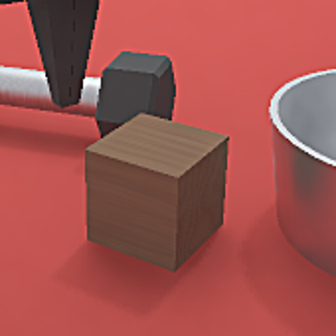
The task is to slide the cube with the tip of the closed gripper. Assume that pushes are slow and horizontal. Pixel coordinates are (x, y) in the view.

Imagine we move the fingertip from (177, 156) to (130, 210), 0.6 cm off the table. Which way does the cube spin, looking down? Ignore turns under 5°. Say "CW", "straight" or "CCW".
CCW
